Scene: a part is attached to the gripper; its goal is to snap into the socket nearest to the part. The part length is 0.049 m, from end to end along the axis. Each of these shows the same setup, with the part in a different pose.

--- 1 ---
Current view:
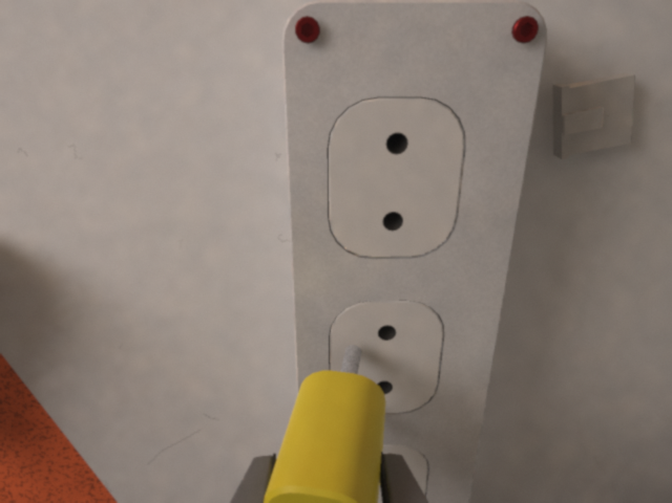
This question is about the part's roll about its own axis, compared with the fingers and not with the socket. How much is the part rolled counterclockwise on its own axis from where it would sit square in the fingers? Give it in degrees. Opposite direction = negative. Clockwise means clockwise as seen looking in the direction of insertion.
0
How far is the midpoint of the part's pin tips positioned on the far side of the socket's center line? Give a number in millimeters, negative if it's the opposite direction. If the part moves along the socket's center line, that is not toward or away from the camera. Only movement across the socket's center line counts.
2.7
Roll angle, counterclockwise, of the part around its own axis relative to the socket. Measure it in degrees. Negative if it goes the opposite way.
0
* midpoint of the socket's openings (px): (385, 361)
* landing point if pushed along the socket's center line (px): (353, 372)

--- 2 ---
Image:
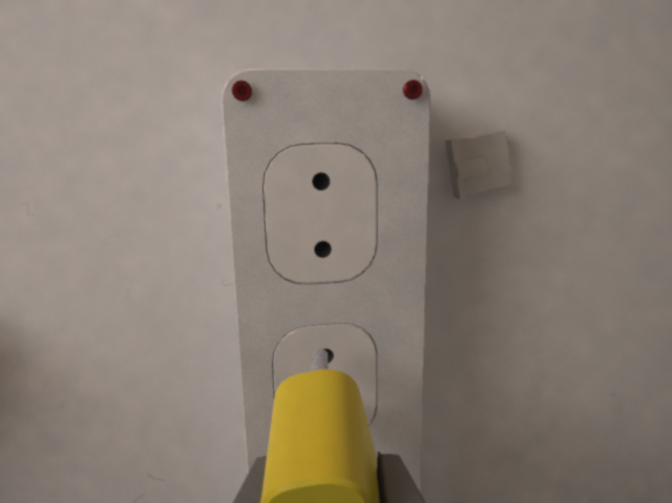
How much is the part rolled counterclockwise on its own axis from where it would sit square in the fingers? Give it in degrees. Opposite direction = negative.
13
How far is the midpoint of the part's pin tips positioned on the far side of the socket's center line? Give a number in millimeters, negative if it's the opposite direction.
-5.6
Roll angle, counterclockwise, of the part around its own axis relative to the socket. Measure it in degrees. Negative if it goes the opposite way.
13
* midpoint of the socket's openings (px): (326, 385)
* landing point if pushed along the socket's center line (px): (324, 368)

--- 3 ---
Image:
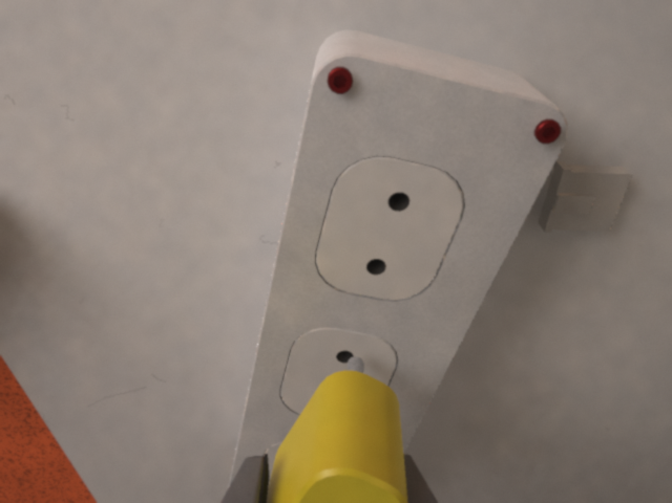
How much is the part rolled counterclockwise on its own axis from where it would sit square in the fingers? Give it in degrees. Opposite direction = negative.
-28
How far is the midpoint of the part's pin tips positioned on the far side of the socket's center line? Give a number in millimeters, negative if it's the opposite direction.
-3.1
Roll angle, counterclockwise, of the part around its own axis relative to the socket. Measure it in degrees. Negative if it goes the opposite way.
-14
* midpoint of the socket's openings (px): (337, 378)
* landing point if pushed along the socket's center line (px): (339, 371)

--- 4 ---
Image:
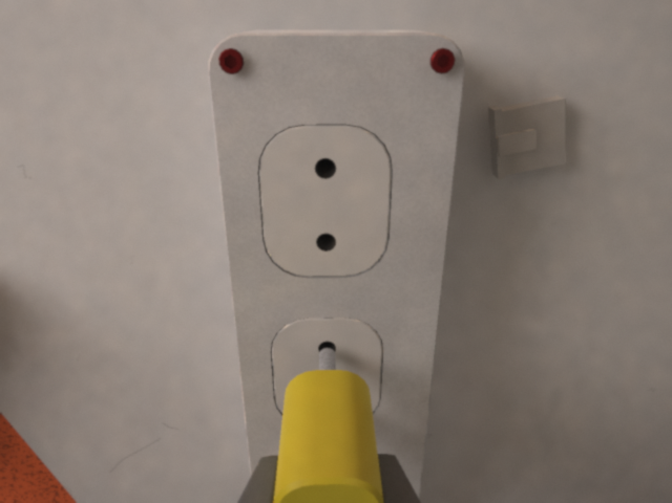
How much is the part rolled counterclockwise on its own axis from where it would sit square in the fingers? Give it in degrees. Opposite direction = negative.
0
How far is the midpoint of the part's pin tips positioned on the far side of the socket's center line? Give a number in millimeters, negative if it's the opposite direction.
0.0
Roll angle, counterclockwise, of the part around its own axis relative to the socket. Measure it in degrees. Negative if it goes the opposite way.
0
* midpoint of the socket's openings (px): (327, 375)
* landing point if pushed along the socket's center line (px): (327, 375)

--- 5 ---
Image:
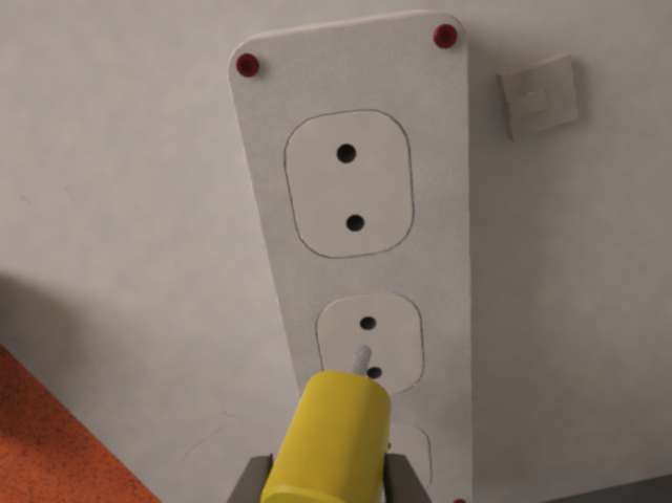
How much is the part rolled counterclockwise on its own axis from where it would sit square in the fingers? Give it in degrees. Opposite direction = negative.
1
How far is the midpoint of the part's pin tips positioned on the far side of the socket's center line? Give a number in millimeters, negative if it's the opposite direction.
-1.4
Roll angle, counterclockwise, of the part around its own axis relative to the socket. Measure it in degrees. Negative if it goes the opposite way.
-8
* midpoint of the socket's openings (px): (371, 348)
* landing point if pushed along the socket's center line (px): (360, 346)
